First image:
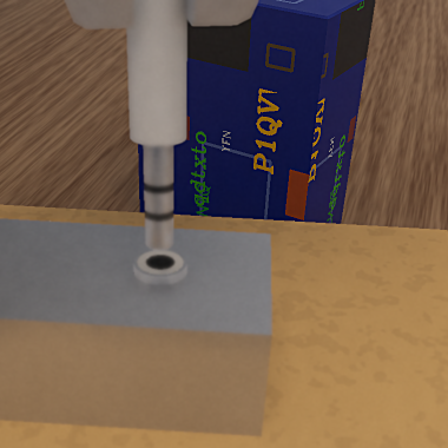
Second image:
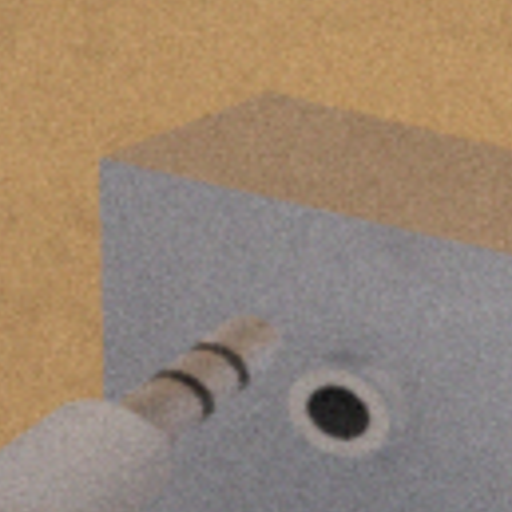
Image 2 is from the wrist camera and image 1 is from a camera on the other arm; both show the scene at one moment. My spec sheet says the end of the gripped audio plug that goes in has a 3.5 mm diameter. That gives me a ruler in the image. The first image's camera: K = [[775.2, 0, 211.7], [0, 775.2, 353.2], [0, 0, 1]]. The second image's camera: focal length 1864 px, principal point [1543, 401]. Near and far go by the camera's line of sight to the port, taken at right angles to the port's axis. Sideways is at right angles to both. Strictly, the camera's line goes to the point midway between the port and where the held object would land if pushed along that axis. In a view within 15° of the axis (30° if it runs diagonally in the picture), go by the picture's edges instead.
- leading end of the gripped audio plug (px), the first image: [159, 247]
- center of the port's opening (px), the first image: [160, 262]
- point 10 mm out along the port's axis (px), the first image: [159, 198]
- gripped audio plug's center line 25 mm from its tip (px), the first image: [157, 37]
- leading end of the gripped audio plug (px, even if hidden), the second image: [259, 336]
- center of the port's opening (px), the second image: [338, 412]
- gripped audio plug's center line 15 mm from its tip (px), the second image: [98, 460]
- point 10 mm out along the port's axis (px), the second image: [247, 475]
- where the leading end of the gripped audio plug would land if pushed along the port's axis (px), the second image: [328, 295]
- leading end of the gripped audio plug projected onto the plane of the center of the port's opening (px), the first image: [160, 296]
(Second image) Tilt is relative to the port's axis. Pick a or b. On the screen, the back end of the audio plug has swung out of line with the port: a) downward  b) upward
a
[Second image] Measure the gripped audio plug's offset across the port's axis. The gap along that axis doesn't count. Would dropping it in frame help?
Yes
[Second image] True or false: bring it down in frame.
True
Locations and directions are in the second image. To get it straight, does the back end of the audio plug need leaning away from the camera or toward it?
Toward the camera
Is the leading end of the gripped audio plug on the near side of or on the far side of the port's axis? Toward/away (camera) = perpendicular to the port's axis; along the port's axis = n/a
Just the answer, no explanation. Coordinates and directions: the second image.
near side
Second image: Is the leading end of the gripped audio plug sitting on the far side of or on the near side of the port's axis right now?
near side
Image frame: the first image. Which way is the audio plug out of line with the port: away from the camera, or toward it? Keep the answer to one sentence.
It is out of line toward the camera.
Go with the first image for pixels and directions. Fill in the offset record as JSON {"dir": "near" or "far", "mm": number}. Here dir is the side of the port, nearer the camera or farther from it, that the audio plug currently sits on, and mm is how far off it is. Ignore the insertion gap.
{"dir": "near", "mm": 8.5}
